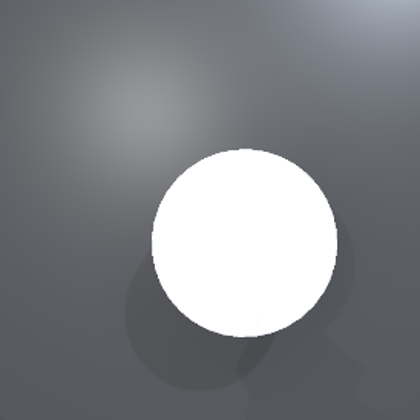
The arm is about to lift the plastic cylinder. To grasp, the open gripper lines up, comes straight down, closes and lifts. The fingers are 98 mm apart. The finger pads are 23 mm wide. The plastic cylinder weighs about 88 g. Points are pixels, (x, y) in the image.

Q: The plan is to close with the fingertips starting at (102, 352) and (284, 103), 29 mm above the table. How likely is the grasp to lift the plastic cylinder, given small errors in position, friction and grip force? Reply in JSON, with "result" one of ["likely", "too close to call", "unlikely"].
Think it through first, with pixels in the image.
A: Way in: clear.
The fingers overlap it by 11 mm from their tips.
Width at the pads: 54 mm
Once gripped, the pads press on it about 10° from head-on.
Weight: about 88 g
Center of mass: (245, 237), 15 mm horizontally from the middle of where it's gripped
The pads can hold that.
Answer: {"result": "likely"}
